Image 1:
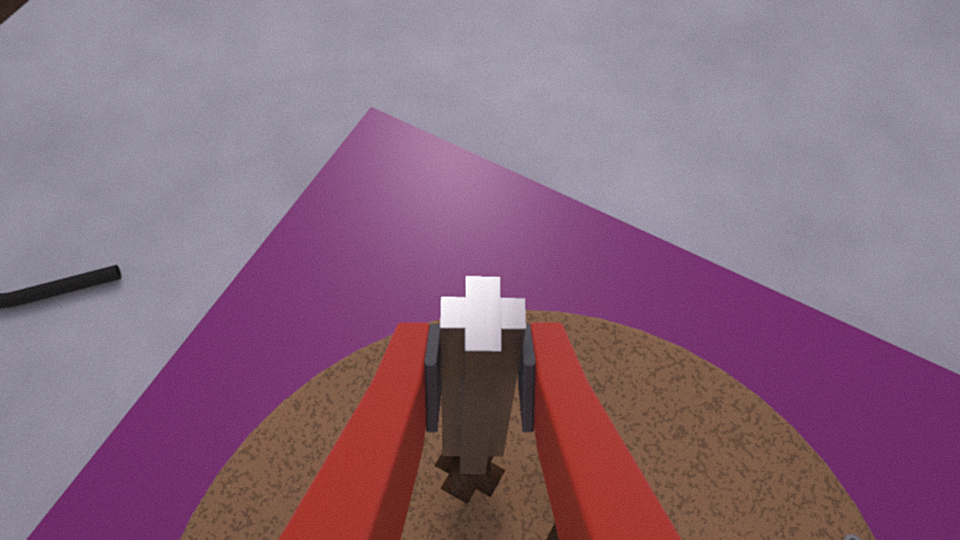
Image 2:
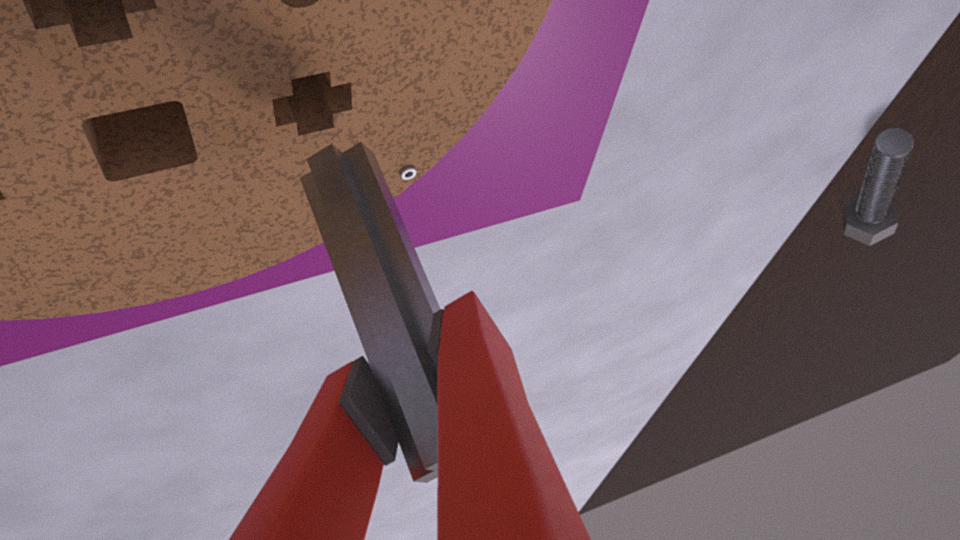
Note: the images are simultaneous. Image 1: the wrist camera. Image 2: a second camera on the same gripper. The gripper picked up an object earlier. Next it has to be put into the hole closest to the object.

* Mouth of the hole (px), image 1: x=469, y=467
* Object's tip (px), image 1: x=472, y=444
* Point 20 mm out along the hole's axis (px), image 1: x=469, y=447
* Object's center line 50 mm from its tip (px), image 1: x=479, y=357
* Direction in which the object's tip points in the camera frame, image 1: [-0.04, 0.54, 0.84]
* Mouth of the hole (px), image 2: x=313, y=104
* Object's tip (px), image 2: x=337, y=165
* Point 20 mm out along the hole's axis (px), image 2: x=341, y=171
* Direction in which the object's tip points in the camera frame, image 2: [-0.38, -0.84, 0.39]
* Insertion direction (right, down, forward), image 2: [-0.39, -0.80, 0.46]
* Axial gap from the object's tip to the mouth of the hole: 16.6 mm
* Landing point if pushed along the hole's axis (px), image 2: x=314, y=111
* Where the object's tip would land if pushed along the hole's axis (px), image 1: x=473, y=461

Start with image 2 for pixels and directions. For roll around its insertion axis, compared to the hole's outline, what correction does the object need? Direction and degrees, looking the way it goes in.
Clockwise 29°

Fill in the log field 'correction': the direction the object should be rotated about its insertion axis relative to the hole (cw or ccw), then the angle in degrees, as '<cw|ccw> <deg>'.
cw 29

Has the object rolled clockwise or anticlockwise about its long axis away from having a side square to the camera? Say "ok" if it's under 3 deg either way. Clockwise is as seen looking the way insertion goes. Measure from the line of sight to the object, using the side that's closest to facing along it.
Anticlockwise

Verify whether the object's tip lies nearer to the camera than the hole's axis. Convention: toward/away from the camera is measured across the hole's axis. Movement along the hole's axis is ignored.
No

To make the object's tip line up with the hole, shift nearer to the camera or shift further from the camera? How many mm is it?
Nearer, 2.0 mm

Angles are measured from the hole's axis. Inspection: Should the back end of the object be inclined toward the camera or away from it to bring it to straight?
The back end should be inclined 5° toward the camera.

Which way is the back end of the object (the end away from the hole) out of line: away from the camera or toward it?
Away from the camera
